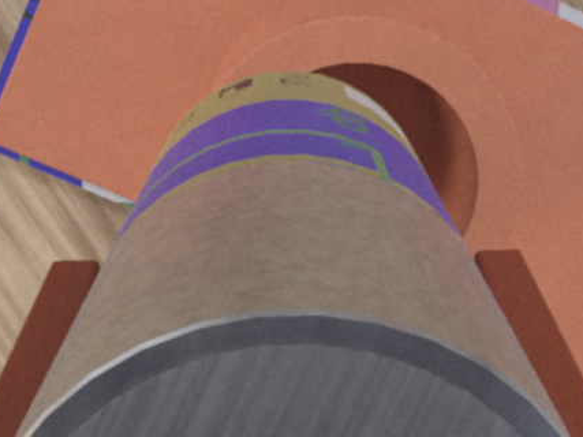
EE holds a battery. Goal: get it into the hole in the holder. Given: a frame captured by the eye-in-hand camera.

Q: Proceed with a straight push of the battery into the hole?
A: No. Move the battery 9 mm to the right and 3 mm away from the viewer. Then guide it straight in.
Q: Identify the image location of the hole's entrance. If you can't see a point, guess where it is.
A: (355, 184)
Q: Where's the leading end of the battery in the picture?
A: (287, 204)
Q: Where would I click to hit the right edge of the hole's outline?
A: (477, 166)
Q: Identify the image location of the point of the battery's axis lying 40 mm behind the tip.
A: (290, 390)
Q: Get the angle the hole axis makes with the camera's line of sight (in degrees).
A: 18.9°
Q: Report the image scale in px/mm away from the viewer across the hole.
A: 7.1
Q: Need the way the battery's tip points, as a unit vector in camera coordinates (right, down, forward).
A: [-0.03, -0.13, 0.99]
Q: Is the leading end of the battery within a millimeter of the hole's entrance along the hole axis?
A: No
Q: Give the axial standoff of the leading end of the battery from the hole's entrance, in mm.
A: 12 mm
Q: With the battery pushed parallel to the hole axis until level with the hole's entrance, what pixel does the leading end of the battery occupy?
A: (286, 174)
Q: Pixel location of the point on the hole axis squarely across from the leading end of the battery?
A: (363, 214)
